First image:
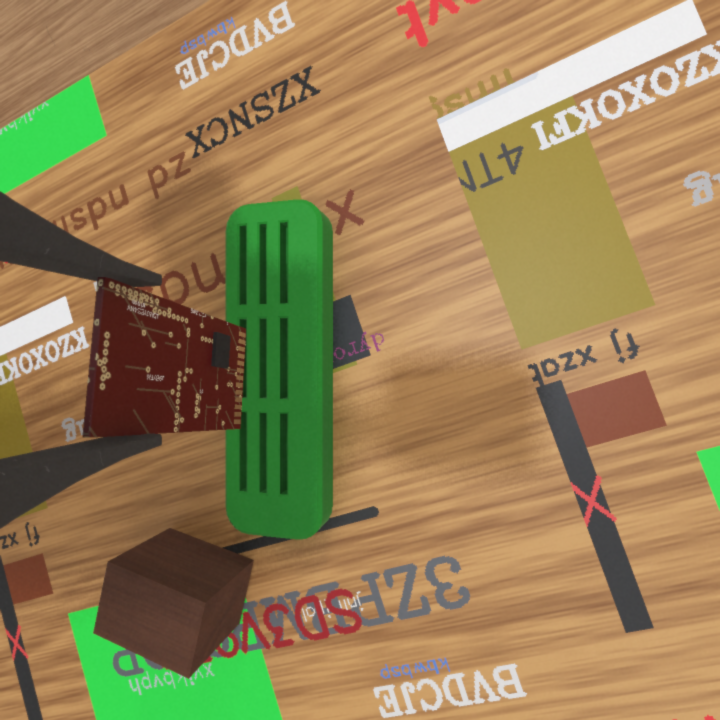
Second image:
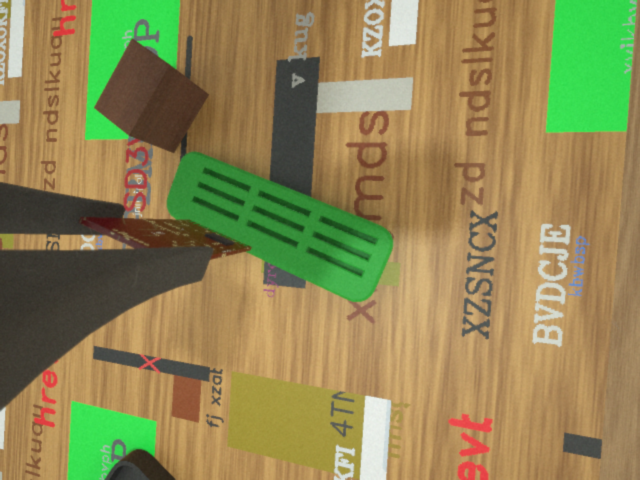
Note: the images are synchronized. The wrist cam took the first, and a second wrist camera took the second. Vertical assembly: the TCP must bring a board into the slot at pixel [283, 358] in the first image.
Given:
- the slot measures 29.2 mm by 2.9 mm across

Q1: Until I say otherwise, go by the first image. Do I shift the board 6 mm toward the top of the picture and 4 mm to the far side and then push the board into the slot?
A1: No. Tilt the board's rear end 7° toward the bottom of the picture, pivoting on its tip. Then make that move, and slide it straight in.
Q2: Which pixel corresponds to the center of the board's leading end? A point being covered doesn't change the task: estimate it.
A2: [241, 378]
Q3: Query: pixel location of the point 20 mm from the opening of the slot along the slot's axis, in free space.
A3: [256, 358]
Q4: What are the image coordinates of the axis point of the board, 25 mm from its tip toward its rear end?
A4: [186, 369]
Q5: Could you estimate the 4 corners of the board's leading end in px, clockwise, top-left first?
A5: [241, 329], [246, 328], [240, 428], [235, 428]
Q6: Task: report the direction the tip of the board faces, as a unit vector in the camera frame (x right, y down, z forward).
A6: [0.25, 0.12, 0.96]
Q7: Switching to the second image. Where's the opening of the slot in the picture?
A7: [271, 233]
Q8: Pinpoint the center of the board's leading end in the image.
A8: [219, 234]
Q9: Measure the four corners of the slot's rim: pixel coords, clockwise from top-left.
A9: [247, 219], [298, 242], [296, 247], [245, 224]
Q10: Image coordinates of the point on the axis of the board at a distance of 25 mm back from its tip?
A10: [185, 237]
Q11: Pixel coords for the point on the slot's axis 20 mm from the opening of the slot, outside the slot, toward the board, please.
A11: [254, 232]
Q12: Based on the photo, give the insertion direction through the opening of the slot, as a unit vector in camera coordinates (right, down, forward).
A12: [0.25, 0.00, 0.97]
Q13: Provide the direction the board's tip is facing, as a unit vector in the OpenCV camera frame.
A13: [0.15, -0.05, 0.99]
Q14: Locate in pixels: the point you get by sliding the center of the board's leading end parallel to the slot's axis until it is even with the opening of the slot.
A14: [258, 236]
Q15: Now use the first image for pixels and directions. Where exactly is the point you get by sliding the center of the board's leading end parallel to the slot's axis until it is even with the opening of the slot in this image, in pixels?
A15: [293, 374]
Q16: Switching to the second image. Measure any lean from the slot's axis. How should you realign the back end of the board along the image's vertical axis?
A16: Tilt it up
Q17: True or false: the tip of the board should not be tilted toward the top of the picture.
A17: True
